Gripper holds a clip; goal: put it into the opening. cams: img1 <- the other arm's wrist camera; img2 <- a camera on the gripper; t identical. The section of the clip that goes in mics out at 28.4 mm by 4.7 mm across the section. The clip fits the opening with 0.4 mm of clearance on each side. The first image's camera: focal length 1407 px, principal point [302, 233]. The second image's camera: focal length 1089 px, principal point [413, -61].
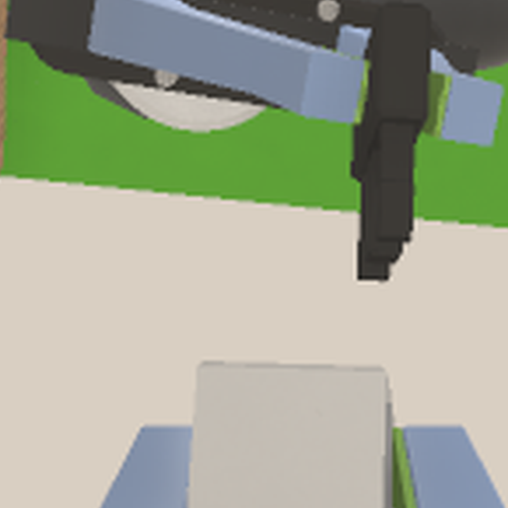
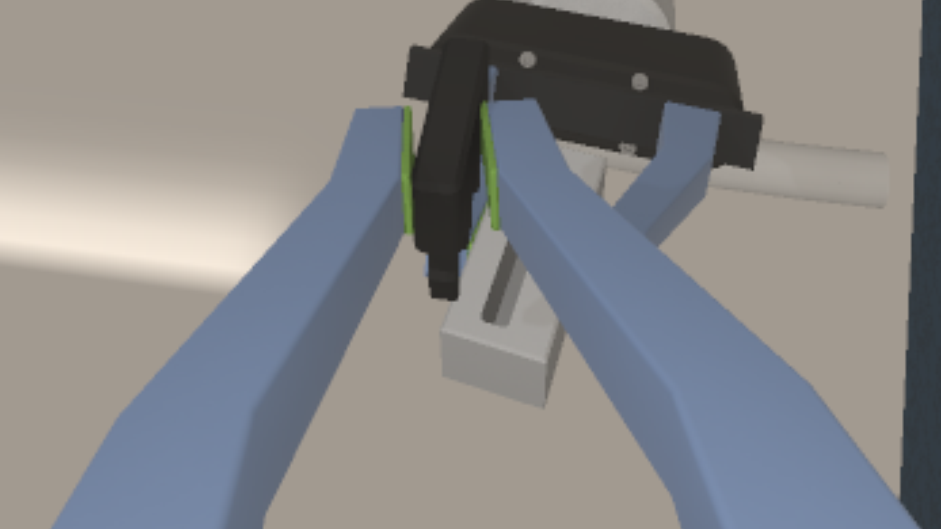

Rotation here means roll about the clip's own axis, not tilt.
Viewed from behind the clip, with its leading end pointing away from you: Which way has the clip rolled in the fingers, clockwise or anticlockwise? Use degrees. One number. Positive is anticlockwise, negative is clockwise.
-12
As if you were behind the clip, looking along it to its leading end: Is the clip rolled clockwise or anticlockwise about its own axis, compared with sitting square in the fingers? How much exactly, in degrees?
clockwise, 12°
